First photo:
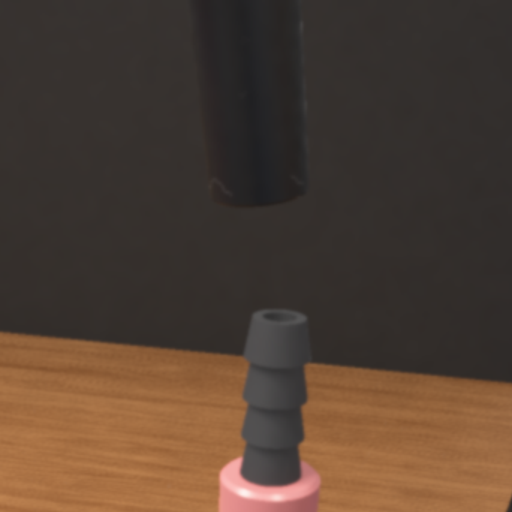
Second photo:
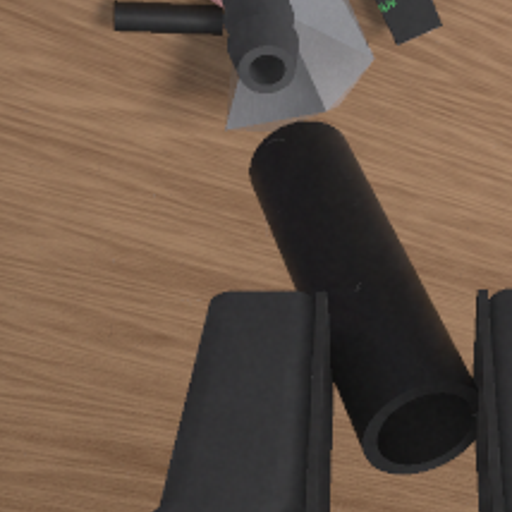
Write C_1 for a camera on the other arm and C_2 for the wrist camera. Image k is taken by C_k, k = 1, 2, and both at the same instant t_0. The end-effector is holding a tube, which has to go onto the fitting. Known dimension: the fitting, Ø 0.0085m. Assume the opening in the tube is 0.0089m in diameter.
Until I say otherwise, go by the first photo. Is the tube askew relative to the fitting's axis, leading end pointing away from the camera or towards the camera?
away
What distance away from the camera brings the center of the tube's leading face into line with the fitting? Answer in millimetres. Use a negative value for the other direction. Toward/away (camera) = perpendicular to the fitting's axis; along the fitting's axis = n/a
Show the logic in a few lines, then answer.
The first photo: leading end at [260, 193], fitting at [279, 316]
The second photo: leading end at [299, 163], fitting at [267, 70]
Let g be the gap along the axis, d the offset away from the first photo's camera, and s the offset to the right in the first photo
s ≈ -3.1 mm
In the first photo it looks 13.5 mm out along the axis: 0.97 g + 0.26 d = 13.5
In the second photo it looks 10.5 mm out along the axis: 0.59 g + 0.74 d - 0.32 s = 10.5
Solving: g = 13.3 mm, d = 2.2 mm
Answer: -2.2
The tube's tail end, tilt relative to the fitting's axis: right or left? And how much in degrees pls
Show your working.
Leading end at [260, 193]
10 mm back along its center line: [251, 94]
If it were straight, that would be at [264, 93]
The difference has a component of 12.2 px left
At about 9.22 px/mm, that's 12.2 / 9.22 = 1.3 mm
Its tail end leans asin(1.3 / 10) = 7° that way, so its leading end points right
Answer: left, 7°
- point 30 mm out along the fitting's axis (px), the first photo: [296, 22]
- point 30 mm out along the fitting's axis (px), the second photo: [294, 249]
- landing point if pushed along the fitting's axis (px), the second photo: [287, 89]
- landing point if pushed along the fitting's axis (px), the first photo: [255, 310]
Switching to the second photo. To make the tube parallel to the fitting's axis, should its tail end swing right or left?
left
